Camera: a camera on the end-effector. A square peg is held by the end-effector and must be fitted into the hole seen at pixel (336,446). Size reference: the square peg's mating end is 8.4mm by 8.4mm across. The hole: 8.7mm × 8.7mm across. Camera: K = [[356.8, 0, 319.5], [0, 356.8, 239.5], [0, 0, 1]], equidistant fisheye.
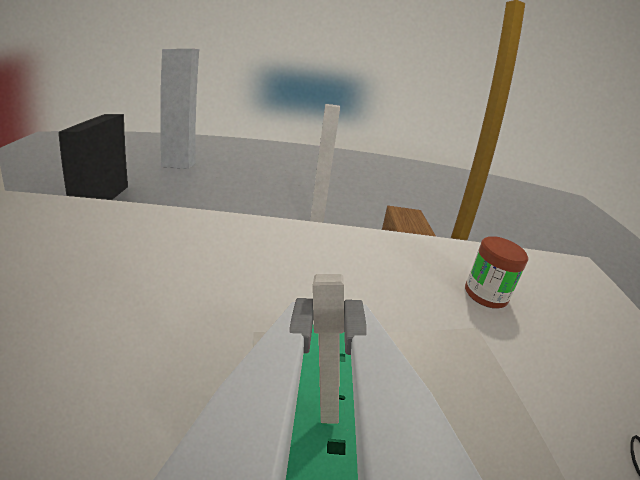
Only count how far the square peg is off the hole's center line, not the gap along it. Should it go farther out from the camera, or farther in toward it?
Farther in toward the camera, 12 mm.

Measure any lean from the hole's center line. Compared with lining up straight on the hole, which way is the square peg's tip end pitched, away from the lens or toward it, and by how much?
Toward the lens, 9°

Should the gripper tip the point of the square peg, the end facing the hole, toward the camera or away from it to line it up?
Away from it

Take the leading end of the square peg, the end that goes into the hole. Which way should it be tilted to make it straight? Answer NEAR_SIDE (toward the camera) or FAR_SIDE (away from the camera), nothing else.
FAR_SIDE

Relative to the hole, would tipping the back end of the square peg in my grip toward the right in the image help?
Yes

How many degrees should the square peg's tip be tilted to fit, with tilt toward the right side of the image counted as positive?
-11°

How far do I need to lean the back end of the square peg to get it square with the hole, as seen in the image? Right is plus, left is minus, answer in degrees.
11°

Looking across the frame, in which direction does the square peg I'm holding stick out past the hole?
To the left.
